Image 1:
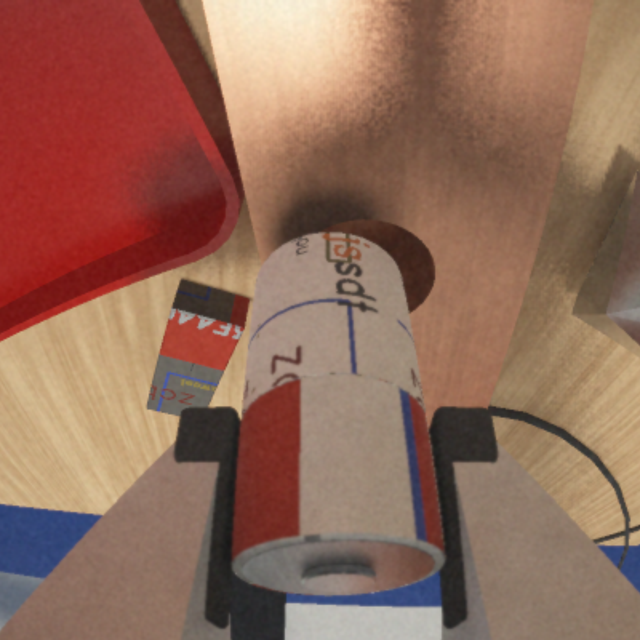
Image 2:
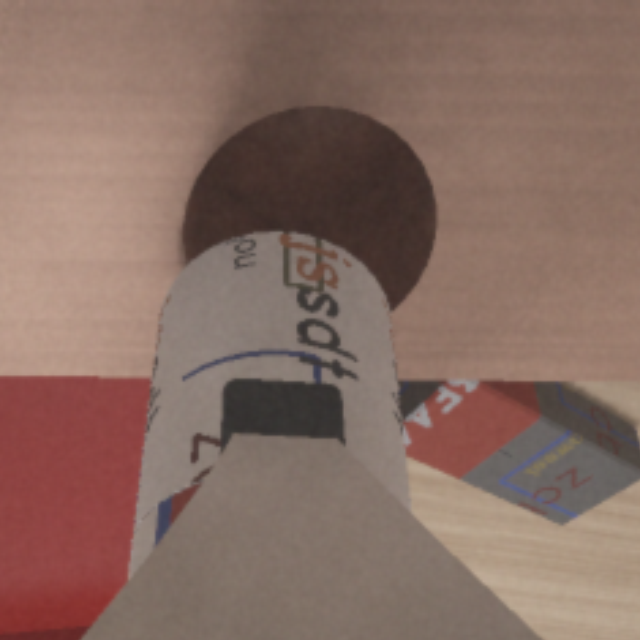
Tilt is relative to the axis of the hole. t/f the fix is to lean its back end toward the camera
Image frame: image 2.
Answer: false

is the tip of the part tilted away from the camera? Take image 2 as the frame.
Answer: yes

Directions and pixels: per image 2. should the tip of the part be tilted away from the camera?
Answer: no

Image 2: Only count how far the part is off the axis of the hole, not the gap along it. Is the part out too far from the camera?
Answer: Yes

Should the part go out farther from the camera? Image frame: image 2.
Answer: No

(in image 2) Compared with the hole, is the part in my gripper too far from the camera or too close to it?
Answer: It's too far from the camera.

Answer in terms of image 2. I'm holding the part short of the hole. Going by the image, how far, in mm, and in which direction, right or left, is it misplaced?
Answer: 4.1 mm, left

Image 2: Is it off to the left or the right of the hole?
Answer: left

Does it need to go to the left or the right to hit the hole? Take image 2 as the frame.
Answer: right
